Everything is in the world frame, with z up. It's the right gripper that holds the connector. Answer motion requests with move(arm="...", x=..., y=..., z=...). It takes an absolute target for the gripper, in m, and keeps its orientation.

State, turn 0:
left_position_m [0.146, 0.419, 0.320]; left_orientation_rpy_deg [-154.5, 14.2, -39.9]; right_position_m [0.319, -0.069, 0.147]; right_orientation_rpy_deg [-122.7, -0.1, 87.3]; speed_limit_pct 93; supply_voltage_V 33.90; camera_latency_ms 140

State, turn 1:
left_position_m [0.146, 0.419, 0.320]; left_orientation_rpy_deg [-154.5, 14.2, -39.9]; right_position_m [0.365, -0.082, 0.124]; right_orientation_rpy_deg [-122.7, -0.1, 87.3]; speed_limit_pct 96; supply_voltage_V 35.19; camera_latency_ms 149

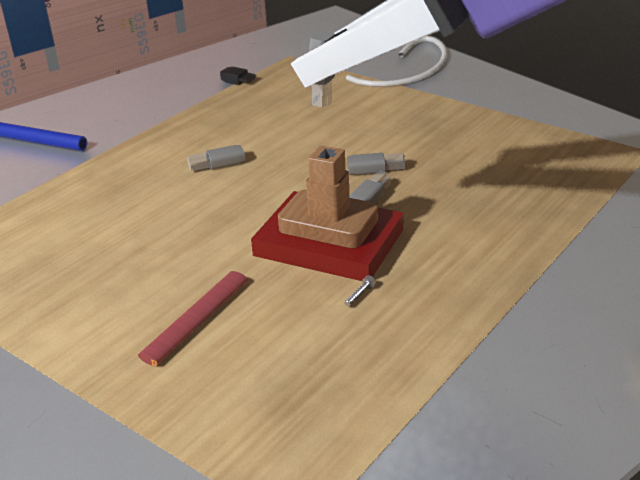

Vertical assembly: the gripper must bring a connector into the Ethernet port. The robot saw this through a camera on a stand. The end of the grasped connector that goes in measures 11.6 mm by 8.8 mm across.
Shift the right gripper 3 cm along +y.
move(arm="right", x=0.365, y=-0.052, z=0.124)

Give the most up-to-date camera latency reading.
149 ms
